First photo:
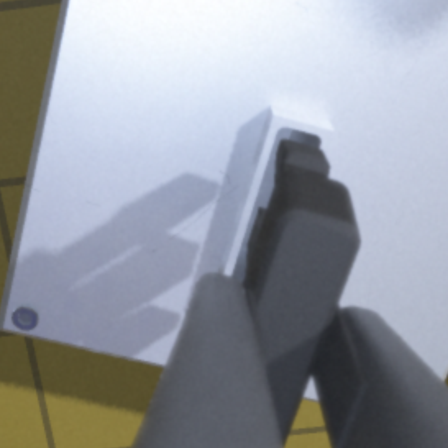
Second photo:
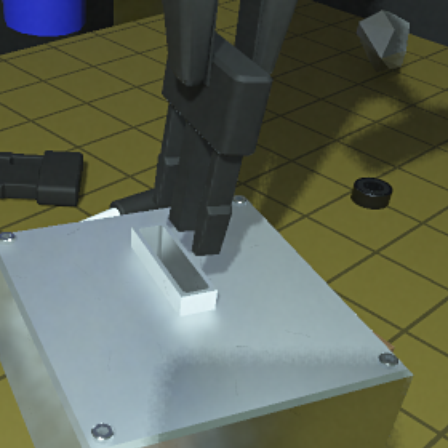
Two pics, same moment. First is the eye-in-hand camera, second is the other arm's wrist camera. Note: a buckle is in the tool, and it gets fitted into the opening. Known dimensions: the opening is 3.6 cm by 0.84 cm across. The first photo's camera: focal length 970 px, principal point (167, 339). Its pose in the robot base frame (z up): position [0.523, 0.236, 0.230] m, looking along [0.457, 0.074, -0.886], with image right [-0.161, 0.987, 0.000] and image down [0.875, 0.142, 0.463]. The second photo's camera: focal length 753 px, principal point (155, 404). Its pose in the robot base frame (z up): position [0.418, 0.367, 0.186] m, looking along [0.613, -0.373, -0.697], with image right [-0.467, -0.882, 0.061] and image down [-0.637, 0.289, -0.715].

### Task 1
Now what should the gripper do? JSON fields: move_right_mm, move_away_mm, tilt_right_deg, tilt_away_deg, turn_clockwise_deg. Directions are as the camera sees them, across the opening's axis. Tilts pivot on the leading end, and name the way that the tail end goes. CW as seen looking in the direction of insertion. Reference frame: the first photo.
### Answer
{"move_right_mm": -0.2, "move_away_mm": 3.3, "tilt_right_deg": 5, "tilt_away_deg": 3, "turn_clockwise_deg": 0}
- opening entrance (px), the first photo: (271, 222)
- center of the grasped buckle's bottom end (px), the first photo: (274, 230)
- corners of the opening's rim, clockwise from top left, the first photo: (279, 124), (323, 136), (264, 311), (222, 302)
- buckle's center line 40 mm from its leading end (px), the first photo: (275, 327)
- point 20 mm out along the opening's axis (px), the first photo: (282, 265)
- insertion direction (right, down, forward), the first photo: [0.00, -0.46, 0.89]
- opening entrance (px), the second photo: (172, 257)
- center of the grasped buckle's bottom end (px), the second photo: (184, 225)
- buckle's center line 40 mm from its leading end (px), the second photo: (212, 85)
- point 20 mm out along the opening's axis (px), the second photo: (177, 197)
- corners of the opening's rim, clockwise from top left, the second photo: (137, 228), (162, 224), (210, 288), (184, 293)
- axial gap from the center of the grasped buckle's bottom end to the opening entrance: 12 mm
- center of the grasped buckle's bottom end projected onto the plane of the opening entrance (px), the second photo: (181, 261)
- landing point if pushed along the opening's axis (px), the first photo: (267, 206)
